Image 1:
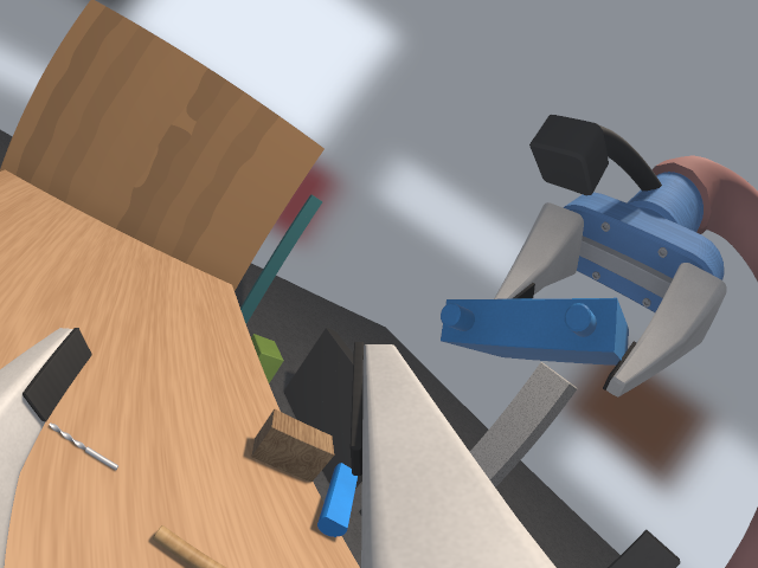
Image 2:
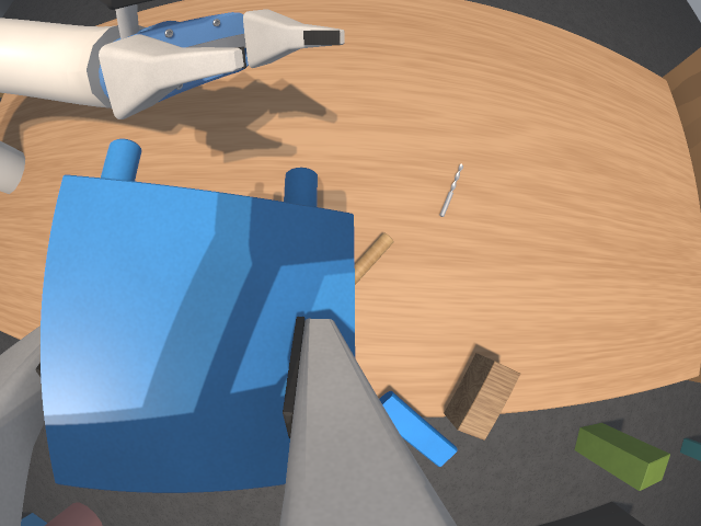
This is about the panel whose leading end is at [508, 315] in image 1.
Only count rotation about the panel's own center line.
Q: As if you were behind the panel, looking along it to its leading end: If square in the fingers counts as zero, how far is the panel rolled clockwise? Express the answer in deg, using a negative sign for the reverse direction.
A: 28

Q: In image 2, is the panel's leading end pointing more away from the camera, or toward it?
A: away
